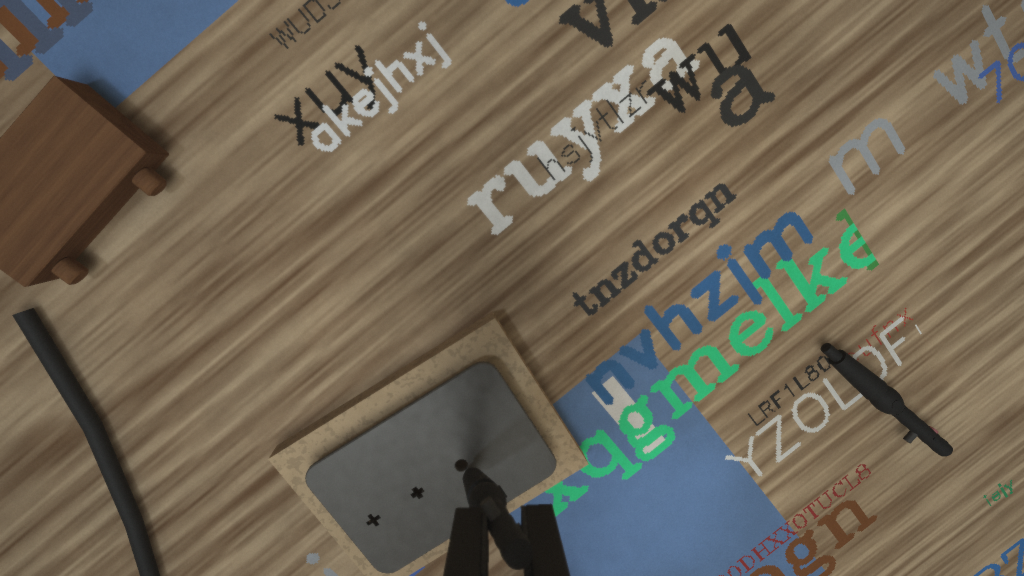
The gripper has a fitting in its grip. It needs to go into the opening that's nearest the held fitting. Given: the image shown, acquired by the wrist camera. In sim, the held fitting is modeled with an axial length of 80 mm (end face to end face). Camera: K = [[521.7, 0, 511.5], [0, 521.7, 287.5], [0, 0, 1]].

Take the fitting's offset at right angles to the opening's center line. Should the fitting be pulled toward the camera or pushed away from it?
pulled
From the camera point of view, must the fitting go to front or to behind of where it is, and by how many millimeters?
To front, 1.9 mm
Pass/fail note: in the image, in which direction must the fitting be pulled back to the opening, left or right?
Left
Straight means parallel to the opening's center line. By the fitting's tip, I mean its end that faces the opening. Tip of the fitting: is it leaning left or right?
Left.
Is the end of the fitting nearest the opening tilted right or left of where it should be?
left
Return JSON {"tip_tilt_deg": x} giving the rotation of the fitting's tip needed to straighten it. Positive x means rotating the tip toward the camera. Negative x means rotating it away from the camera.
{"tip_tilt_deg": 18.8}
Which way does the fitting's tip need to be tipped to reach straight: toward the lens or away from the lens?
Toward the lens, by 18.8°.
